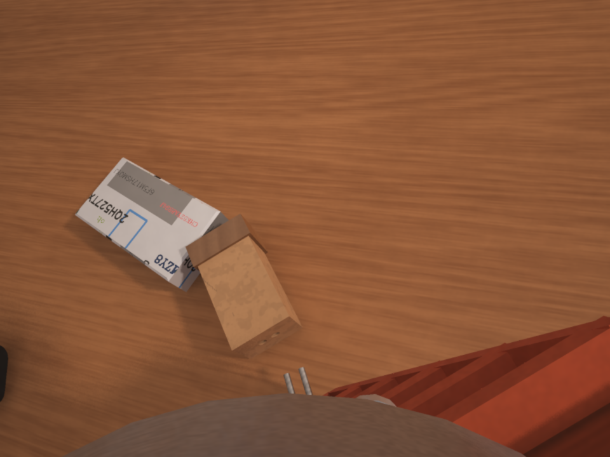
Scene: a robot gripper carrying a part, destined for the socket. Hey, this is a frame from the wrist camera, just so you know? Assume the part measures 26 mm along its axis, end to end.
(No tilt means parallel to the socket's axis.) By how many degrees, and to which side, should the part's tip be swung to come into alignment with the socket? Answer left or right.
9 degrees, left
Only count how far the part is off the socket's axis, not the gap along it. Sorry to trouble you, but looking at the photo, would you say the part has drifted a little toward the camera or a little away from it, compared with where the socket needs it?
toward
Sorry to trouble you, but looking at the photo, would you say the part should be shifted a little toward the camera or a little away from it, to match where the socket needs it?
away
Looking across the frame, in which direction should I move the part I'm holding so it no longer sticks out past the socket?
To the left.
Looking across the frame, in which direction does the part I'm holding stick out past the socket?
To the right.
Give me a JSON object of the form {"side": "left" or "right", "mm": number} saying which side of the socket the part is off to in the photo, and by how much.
{"side": "right", "mm": 2}
